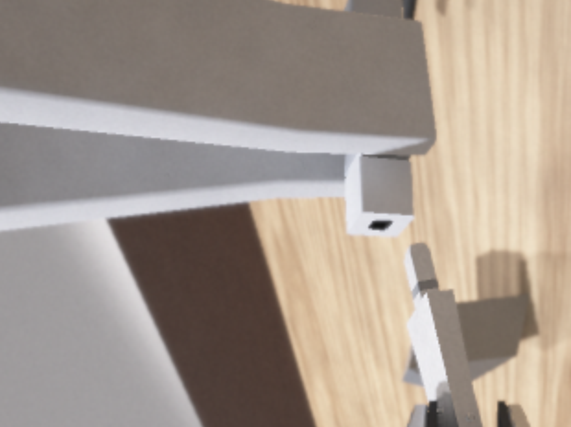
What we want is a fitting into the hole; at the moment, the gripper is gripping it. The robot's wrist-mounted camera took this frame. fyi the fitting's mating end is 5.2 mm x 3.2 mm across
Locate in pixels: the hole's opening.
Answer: [380, 225]
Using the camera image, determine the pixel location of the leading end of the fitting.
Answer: [414, 248]
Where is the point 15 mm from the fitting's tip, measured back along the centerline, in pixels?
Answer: [436, 337]
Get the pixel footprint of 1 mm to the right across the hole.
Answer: 5.1
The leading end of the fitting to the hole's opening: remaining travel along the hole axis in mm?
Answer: 15 mm
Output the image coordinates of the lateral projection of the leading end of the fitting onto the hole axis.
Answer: [383, 299]
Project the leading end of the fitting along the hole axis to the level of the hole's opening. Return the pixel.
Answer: [409, 156]
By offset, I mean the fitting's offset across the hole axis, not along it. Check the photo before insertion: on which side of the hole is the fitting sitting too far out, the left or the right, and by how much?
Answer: The right, 6 mm
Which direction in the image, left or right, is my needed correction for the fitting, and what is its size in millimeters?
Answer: Left, 6 mm
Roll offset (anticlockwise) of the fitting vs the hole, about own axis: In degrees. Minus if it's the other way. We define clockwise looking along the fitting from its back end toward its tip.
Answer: 3
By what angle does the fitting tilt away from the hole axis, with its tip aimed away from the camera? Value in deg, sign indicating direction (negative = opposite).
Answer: 7
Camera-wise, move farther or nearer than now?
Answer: Farther
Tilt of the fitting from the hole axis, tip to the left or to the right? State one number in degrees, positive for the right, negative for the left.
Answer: -10
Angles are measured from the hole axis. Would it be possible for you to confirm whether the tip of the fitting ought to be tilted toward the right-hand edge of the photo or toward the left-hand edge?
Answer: It ought to be tilted toward the right-hand edge.
